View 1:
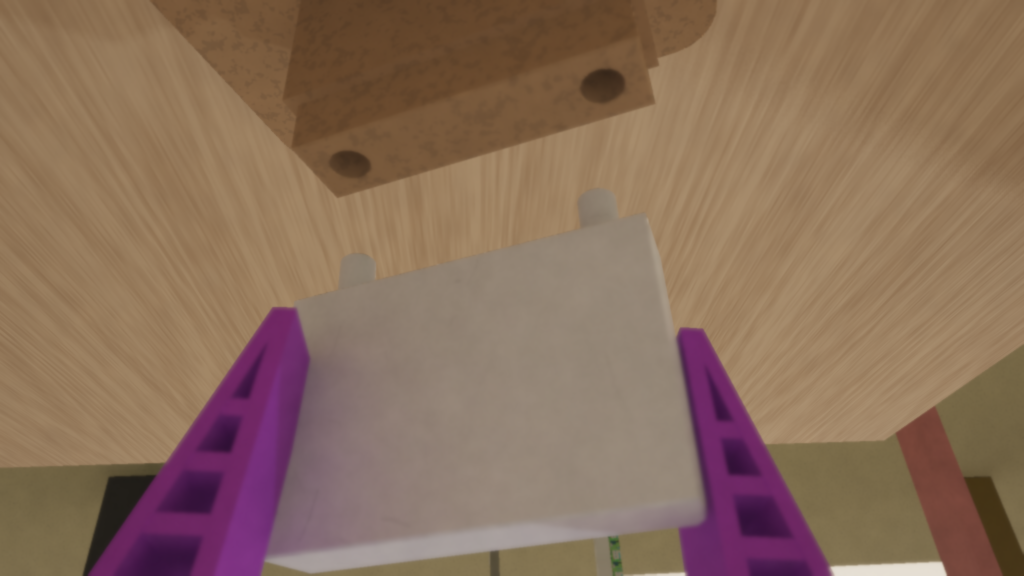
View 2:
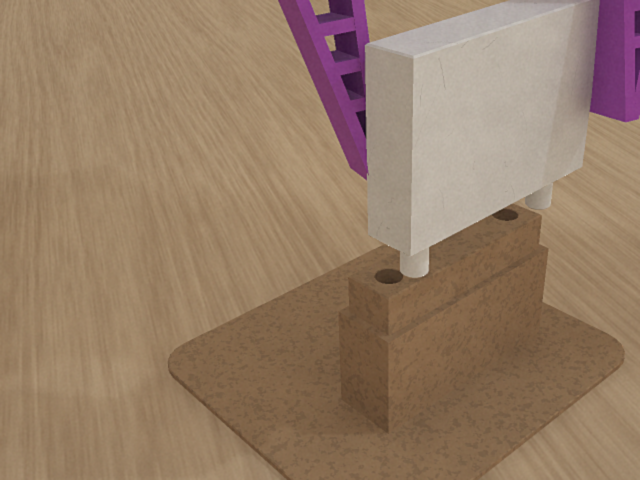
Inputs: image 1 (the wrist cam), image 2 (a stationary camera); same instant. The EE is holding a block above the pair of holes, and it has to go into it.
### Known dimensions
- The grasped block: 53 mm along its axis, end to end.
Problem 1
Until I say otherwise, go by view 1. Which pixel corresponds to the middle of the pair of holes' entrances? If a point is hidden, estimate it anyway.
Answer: (469, 128)
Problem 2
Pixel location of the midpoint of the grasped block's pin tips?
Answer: (471, 231)
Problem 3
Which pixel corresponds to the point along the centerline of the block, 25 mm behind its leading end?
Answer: (473, 356)
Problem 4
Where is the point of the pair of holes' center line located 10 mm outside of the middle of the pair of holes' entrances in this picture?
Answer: (470, 173)
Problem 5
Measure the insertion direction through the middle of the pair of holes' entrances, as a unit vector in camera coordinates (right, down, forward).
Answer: [-0.05, -0.85, 0.53]
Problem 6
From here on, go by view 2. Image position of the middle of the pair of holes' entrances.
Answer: (450, 243)
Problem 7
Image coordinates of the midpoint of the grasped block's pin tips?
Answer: (479, 236)
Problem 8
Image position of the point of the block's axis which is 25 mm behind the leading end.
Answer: (485, 141)
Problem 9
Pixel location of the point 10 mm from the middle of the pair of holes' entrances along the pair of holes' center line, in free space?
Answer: (452, 209)
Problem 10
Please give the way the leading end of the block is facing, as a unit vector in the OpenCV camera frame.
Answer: [0.04, 0.87, 0.50]
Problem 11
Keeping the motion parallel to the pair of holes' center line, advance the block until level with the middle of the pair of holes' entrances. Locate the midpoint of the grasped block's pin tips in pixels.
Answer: (477, 271)
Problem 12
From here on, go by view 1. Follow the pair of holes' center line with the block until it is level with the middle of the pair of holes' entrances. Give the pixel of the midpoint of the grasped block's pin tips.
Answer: (470, 187)
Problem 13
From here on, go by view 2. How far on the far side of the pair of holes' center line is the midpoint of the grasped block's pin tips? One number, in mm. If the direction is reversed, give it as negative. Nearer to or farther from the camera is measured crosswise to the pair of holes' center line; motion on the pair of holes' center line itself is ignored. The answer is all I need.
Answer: -13.4
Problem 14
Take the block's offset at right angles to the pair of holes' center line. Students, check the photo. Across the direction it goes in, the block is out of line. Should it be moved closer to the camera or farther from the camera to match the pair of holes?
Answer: Farther
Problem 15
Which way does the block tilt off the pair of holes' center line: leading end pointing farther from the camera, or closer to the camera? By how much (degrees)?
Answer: 0°
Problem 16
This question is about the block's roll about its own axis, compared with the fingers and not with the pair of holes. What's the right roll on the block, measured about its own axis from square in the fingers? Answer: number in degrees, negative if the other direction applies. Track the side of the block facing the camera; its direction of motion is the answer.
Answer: +23
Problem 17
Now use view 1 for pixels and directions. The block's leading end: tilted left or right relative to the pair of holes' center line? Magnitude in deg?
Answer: 0°
